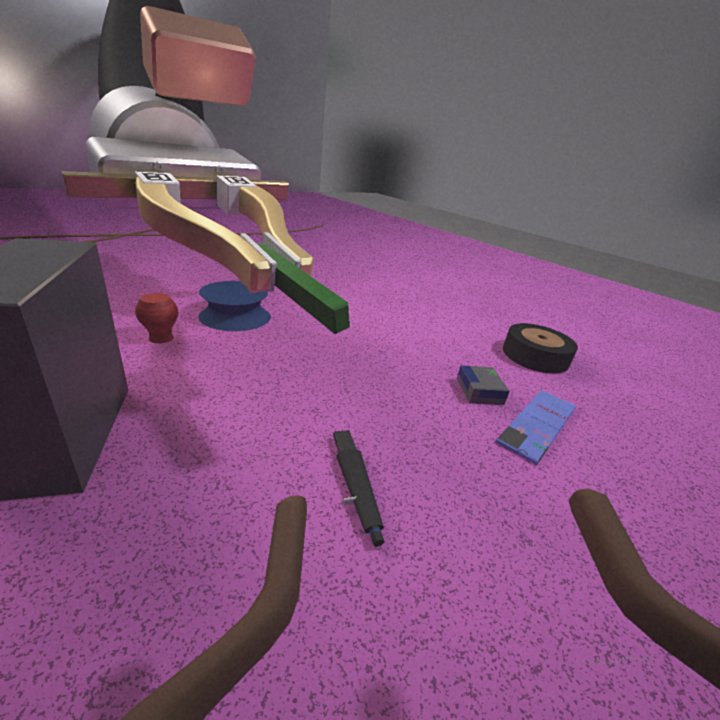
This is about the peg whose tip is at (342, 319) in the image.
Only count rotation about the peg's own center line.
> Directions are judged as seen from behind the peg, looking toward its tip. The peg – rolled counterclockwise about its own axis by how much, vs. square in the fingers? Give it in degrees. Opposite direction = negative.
-14
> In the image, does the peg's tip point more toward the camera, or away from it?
toward
